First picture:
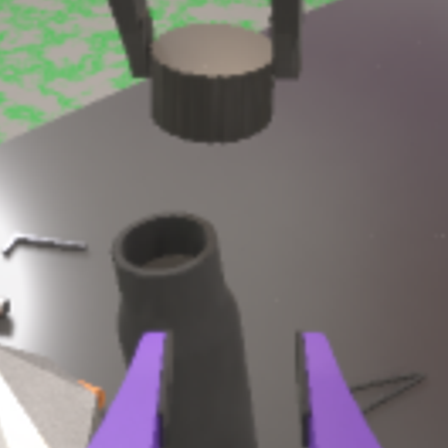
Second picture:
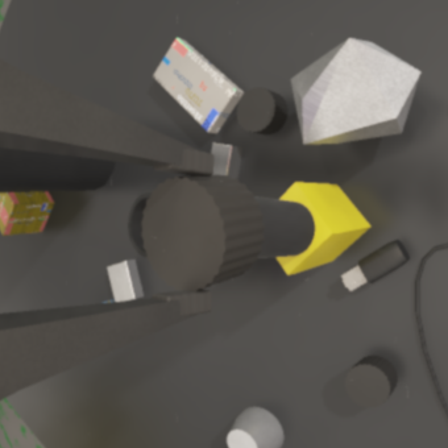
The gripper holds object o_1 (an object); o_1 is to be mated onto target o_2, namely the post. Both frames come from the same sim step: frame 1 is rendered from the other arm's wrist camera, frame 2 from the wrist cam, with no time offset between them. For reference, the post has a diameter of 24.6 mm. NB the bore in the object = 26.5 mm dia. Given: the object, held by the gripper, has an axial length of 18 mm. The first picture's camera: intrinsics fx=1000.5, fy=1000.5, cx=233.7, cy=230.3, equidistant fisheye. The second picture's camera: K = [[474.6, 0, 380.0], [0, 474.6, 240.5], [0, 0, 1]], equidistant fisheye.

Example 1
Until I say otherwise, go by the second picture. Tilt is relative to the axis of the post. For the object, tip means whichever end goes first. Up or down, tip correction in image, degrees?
Down 8°
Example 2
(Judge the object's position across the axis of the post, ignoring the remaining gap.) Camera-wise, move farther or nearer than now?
Farther
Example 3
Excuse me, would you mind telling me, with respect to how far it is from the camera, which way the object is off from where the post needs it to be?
Too near the camera
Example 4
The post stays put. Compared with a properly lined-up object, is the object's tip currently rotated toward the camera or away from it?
The tip is rotated 3° away from the camera.
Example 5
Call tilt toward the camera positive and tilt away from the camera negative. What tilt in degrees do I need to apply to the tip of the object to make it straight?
+3°
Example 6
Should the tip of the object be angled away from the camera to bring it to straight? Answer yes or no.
no
